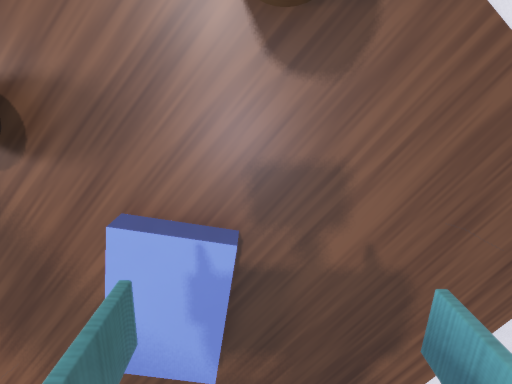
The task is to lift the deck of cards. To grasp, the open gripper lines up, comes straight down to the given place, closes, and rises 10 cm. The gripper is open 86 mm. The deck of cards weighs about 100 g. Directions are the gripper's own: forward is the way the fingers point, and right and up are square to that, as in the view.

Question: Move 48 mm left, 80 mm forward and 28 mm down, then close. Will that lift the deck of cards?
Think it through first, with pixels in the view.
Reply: Open fingertips: (106, 256) and (258, 260)
Their height above the table: 10 mm
Way in: clear.
The fingers overlap it by 9 mm from their tips.
Width at the pads: 71 mm
Once gripped, the pads press on it about 10° from head-on.
Weight: about 100 g
Center of mass: (170, 301), 30 mm horizontally from the middle of where it's gripped
The pads can hold that.
Answer: Yes

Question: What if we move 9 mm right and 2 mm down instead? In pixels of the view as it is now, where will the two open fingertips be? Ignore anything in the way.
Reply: (166, 319) and (453, 327)

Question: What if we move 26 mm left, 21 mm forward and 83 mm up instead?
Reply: (46, 9) and (354, 21)
